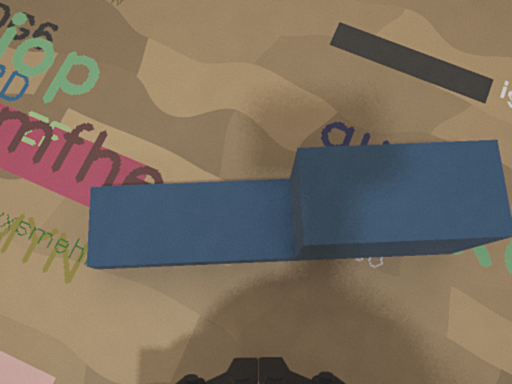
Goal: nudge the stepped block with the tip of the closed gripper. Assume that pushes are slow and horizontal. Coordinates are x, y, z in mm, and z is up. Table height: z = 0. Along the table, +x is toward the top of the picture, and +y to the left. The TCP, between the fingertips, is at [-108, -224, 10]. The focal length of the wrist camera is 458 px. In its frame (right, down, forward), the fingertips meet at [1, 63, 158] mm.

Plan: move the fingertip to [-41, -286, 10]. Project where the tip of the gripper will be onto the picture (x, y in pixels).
[423, 186]

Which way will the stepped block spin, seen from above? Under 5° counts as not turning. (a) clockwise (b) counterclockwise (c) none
b
